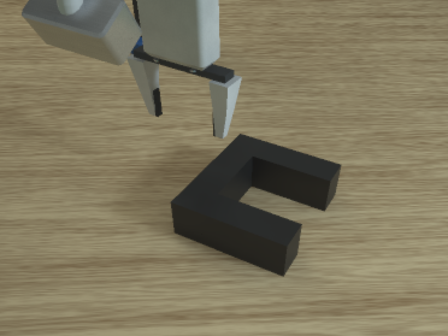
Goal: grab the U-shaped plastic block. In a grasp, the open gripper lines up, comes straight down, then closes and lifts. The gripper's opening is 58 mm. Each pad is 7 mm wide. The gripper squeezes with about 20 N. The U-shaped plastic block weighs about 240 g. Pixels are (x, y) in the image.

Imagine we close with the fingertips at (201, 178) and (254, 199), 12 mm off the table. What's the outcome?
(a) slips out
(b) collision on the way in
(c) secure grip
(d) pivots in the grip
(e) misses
c
